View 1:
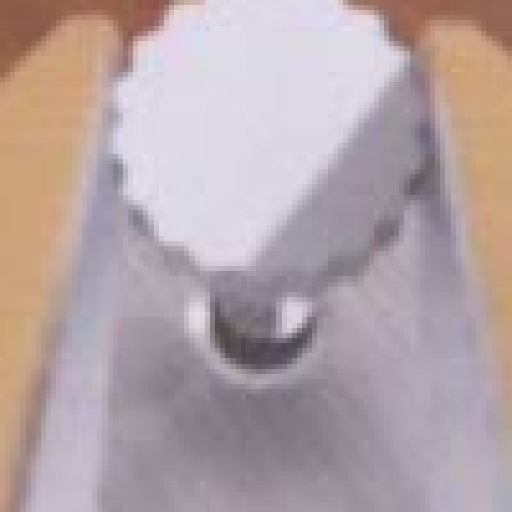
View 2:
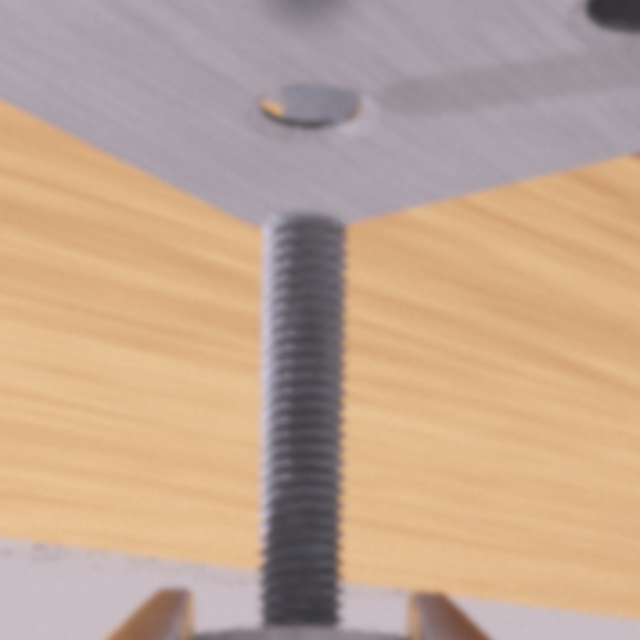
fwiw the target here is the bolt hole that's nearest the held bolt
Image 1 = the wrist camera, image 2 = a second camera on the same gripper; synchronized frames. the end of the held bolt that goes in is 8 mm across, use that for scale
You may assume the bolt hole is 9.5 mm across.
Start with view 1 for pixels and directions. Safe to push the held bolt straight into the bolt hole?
Yes. It's lined up and straight, so slide it straight in.
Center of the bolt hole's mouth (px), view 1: (261, 316)
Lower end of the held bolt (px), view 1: (266, 292)
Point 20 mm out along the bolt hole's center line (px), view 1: (261, 260)
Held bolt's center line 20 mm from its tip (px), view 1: (267, 230)
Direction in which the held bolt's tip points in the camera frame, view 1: [0.02, 0.31, 0.95]
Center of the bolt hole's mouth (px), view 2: (311, 115)
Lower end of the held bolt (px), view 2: (305, 225)
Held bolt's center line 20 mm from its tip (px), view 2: (302, 441)
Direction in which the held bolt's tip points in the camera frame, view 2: [0.01, -1.00, 0.08]
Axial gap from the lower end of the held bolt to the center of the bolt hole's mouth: 10.4 mm
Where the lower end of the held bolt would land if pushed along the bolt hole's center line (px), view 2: (306, 114)
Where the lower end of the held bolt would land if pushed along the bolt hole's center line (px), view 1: (266, 319)
